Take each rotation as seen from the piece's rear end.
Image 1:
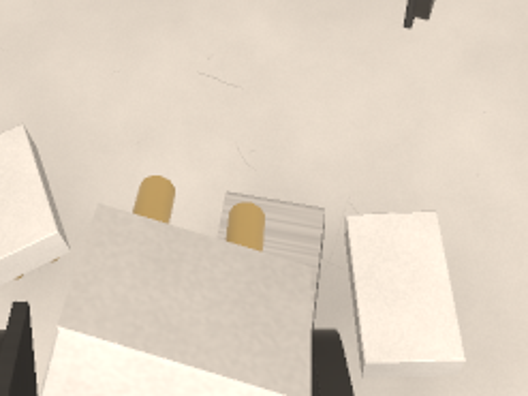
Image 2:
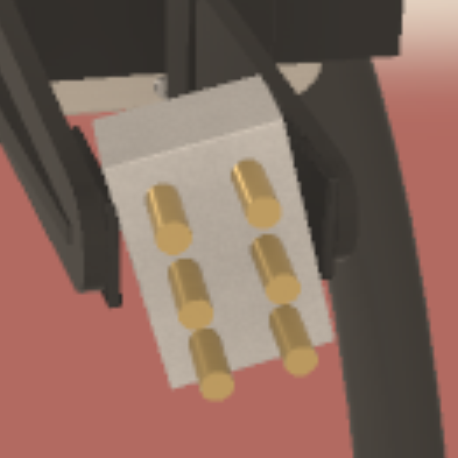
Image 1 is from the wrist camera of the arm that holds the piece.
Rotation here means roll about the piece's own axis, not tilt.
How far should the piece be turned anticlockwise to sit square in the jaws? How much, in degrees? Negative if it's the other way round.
14
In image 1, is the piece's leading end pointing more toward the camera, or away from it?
Away
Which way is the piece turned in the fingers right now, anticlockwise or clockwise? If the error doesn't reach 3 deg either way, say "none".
Clockwise
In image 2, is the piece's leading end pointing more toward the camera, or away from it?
Toward
